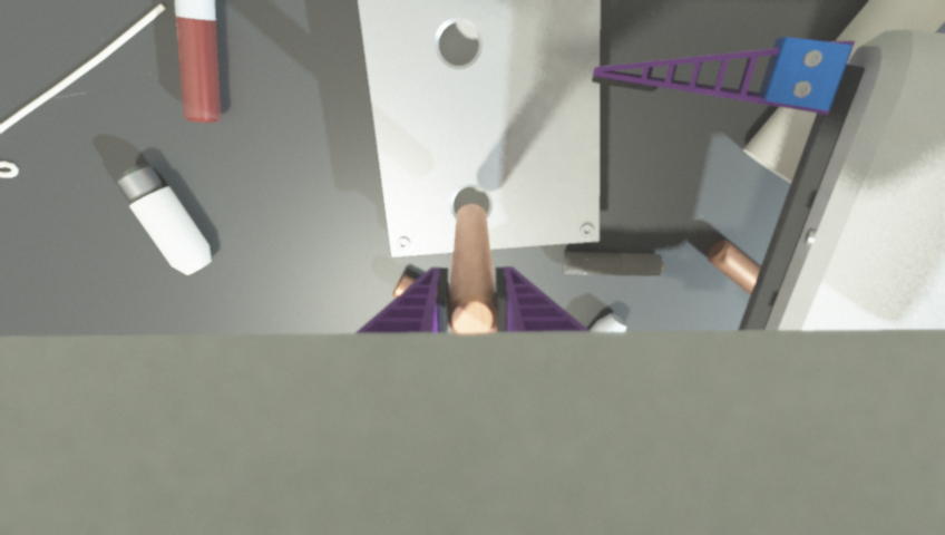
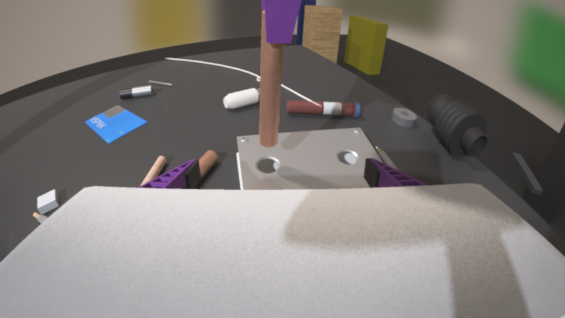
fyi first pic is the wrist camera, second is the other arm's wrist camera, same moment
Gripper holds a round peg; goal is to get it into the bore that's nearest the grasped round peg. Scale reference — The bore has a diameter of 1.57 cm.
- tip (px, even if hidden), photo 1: [471, 218]
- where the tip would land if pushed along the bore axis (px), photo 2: [267, 164]
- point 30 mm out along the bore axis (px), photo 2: [268, 131]
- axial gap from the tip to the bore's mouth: 20.6 mm
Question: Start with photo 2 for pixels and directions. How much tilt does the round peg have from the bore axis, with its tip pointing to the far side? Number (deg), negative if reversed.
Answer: 0
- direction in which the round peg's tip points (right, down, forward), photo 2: [-0.06, 0.73, 0.68]
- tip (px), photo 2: [268, 142]
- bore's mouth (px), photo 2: [267, 164]
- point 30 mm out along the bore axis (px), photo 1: [471, 225]
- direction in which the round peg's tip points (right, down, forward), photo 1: [0.00, -0.36, 0.93]
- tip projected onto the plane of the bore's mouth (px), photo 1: [471, 205]
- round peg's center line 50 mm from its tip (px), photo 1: [471, 263]
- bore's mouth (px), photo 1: [471, 205]
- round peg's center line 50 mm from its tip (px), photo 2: [271, 75]
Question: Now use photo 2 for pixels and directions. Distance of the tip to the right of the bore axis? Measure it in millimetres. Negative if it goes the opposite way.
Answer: 0.0
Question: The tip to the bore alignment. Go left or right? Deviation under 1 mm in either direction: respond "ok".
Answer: ok
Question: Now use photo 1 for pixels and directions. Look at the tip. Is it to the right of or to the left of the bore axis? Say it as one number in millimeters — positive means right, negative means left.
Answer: 0.0
